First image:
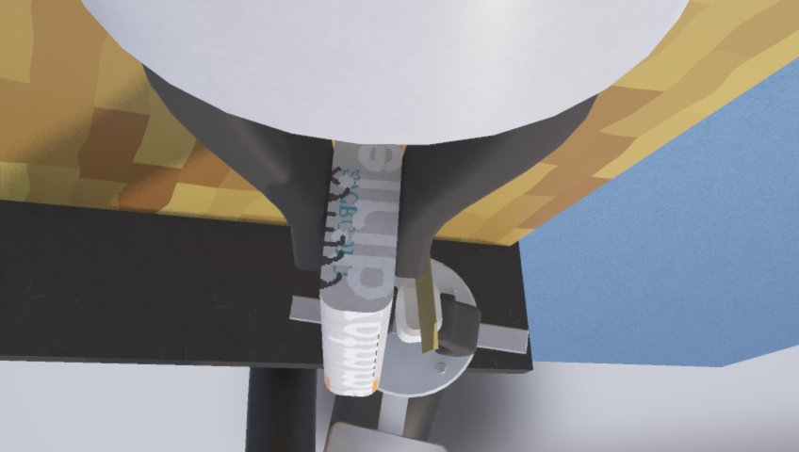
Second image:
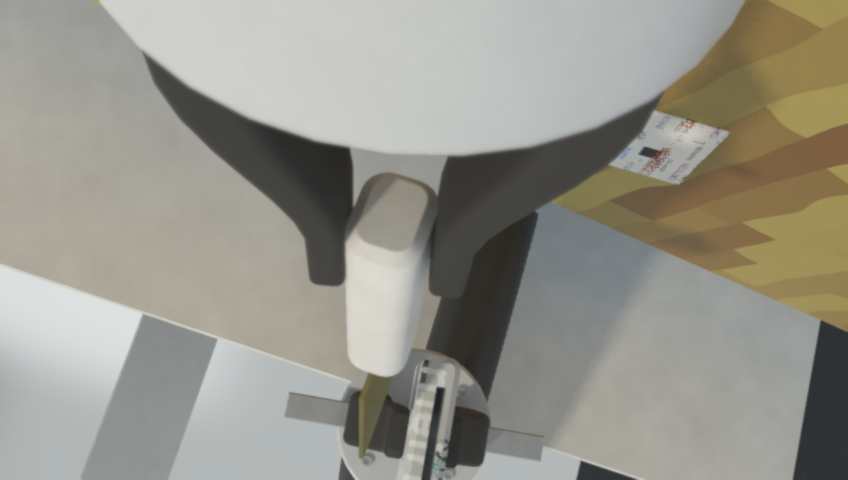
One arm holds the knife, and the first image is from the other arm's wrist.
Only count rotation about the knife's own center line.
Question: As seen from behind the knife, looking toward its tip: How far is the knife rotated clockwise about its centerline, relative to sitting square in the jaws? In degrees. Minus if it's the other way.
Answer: 14
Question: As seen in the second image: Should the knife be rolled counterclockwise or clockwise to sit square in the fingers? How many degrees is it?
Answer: Counterclockwise, 14°
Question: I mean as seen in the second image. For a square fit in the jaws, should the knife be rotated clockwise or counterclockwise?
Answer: Counterclockwise
